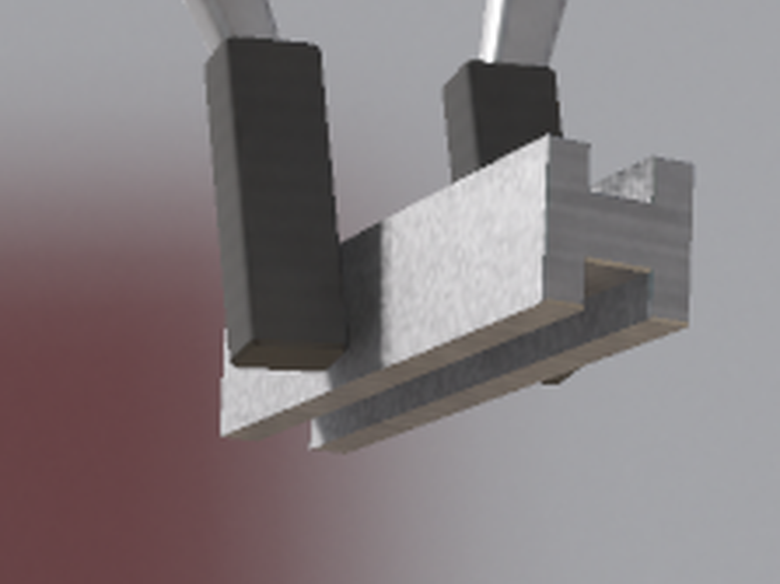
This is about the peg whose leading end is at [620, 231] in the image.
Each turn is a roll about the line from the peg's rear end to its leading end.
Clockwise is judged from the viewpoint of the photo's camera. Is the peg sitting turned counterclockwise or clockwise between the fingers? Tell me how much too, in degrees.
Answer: Clockwise, 5°

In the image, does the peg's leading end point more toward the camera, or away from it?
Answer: Toward
